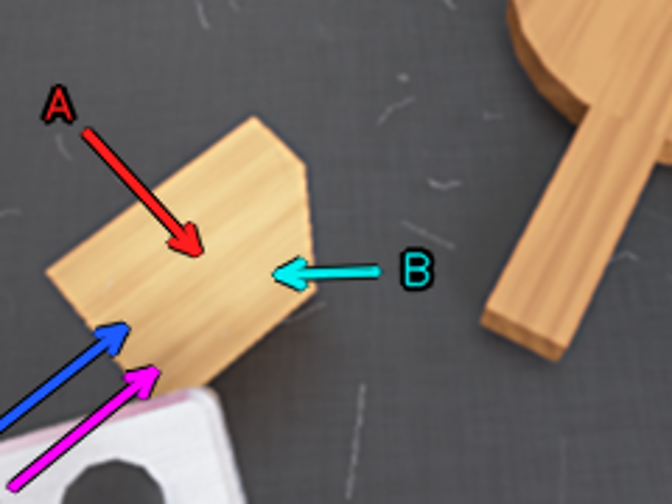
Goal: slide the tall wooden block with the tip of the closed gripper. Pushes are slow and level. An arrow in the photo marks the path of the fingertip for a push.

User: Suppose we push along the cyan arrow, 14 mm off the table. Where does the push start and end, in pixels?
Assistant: From (376, 271) to (279, 274)

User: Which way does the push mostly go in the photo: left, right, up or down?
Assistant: left

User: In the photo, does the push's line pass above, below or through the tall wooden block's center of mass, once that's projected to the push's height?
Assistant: Above it

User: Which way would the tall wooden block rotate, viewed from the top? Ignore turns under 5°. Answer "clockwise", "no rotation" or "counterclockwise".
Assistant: counterclockwise
